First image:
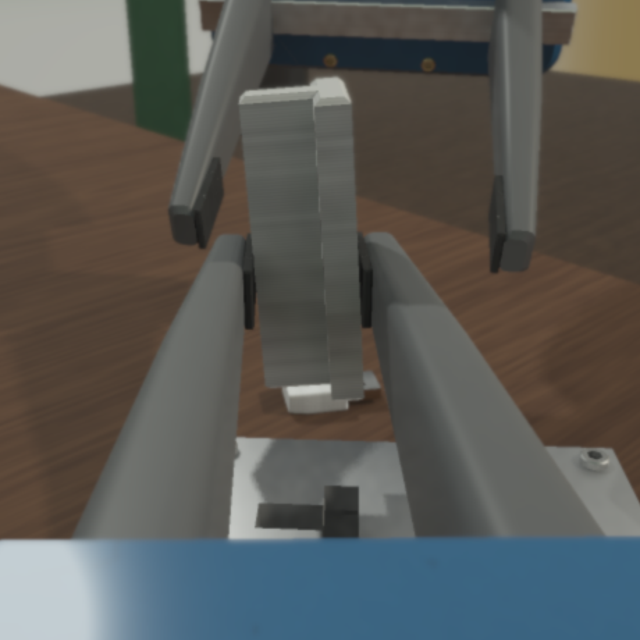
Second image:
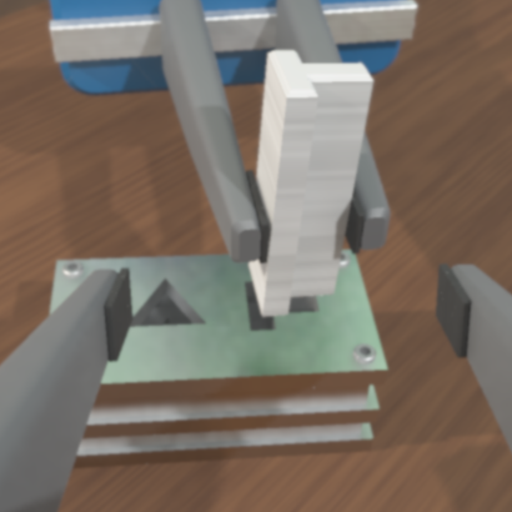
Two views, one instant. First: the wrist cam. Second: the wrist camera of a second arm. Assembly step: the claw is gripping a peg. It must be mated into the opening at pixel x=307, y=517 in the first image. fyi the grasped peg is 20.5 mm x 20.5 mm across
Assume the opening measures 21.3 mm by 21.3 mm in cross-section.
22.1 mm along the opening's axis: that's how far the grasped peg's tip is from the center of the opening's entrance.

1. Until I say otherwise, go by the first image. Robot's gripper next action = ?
Tilt the peg's tail end 2.9 deg right, pivoting on its tip. Turn it 4.7 deg clockwise, as seen from its tail end. Shift the peg 1.5 mm left and 17.9 mm towards the camera. Then guide it straight in.
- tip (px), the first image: [312, 379]
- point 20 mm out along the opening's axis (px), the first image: [306, 434]
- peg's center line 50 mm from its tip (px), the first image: [297, 159]
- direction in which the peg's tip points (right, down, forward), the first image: [0.08, 0.92, 0.37]
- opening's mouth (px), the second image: [282, 303]
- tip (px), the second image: [292, 290]
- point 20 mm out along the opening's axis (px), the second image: [286, 253]
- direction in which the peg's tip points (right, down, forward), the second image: [-0.07, 0.76, 0.64]
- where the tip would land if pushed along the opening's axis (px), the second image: [288, 347]
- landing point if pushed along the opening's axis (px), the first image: [313, 464]
